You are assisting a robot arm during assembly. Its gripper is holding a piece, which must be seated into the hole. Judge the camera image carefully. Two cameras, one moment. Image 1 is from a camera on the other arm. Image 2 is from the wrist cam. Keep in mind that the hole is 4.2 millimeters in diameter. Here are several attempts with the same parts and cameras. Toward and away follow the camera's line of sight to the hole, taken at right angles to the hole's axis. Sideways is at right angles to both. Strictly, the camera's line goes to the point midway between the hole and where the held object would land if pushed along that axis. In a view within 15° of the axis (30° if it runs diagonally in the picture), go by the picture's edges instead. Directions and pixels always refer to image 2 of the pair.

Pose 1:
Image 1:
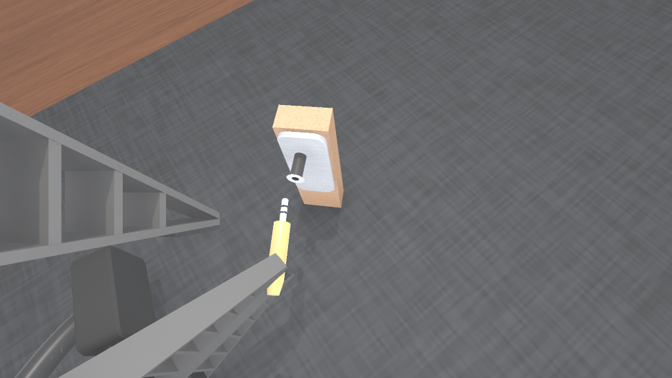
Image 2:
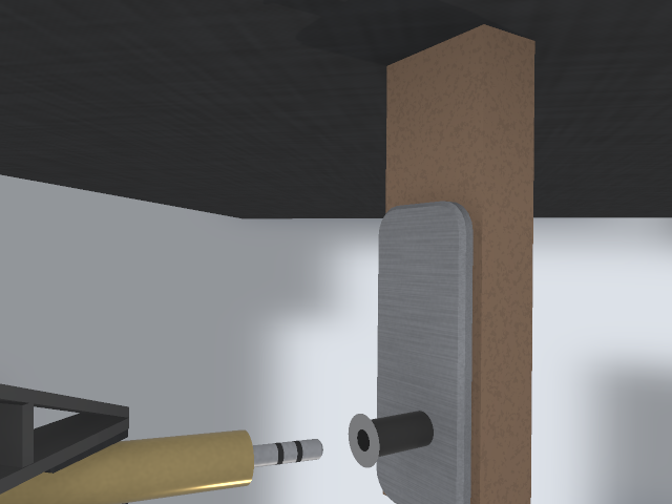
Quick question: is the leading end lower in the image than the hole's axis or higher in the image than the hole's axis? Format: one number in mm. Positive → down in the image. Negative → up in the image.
0
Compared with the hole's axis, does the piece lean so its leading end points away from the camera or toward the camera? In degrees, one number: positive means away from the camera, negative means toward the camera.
-4
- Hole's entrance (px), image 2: [363, 440]
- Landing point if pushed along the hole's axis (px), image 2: [374, 437]

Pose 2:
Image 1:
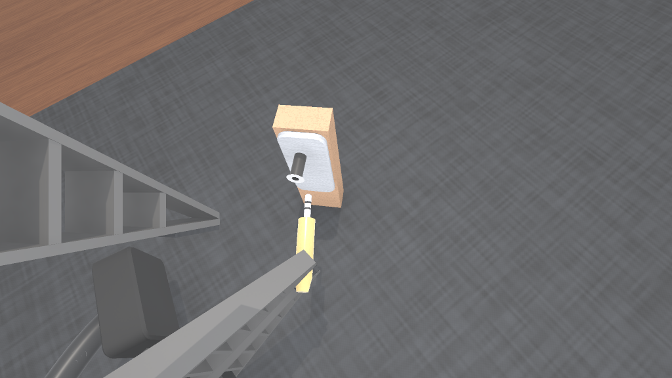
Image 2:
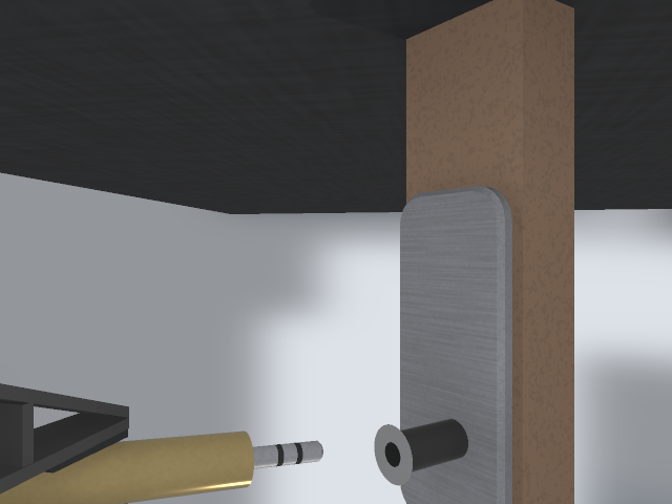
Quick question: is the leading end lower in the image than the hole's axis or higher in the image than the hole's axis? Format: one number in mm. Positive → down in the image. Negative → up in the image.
-3
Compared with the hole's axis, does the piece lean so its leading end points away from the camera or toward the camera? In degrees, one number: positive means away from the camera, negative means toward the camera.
-5
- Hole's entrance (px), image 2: [392, 454]
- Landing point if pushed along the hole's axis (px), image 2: [360, 441]

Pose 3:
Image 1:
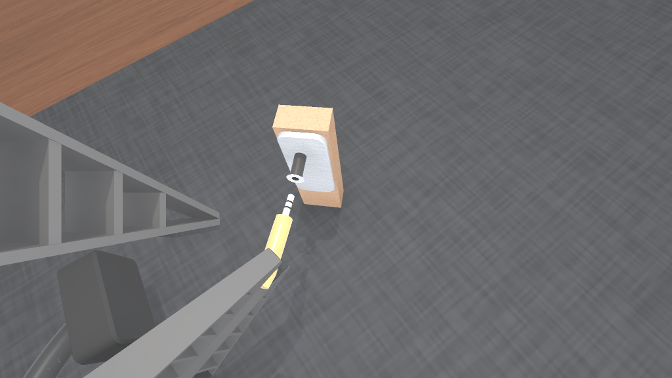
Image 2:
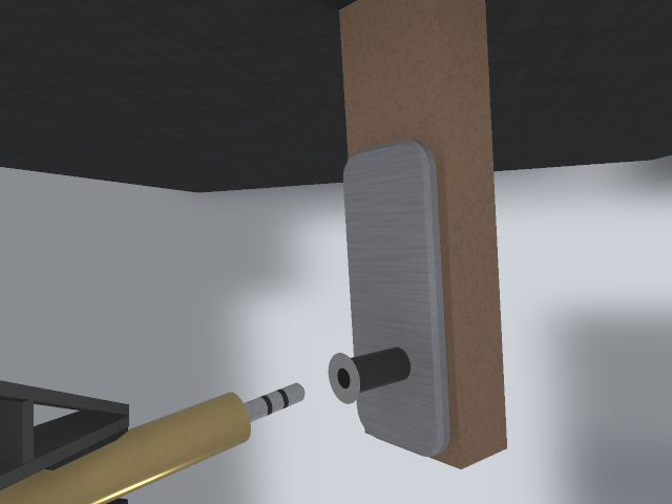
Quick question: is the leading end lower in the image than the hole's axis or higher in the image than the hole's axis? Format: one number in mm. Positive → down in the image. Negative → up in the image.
0
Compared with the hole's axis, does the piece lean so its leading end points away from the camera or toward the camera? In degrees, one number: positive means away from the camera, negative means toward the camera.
1
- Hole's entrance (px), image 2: [343, 378]
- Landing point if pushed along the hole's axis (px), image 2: [343, 379]

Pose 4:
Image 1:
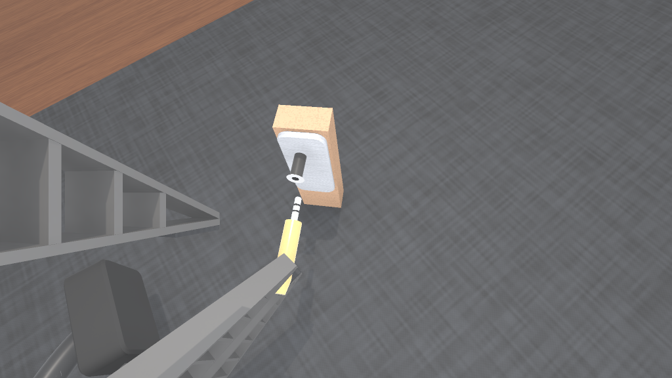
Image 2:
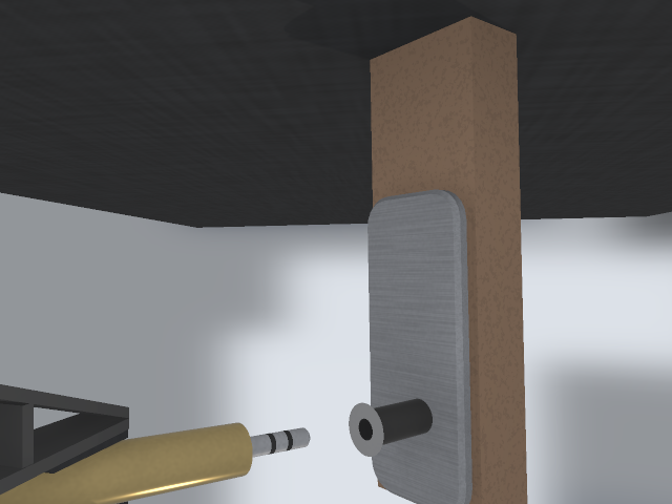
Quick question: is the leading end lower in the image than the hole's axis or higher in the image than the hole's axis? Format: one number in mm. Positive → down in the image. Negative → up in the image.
-1
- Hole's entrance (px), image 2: [365, 429]
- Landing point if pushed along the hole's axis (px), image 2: [352, 425]

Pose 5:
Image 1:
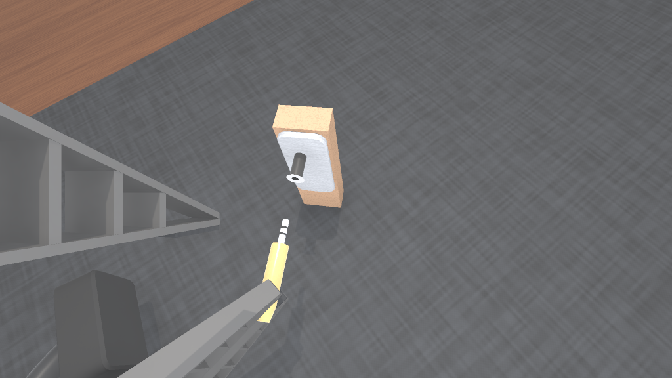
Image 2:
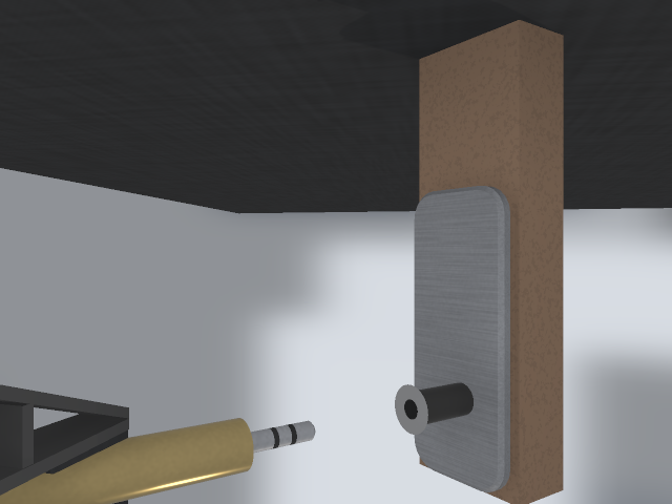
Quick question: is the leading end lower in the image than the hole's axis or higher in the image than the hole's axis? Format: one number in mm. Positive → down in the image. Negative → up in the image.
0
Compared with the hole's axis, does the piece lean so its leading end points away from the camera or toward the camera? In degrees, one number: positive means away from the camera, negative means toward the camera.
0
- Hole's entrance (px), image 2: [410, 409]
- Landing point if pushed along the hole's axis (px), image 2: [410, 409]
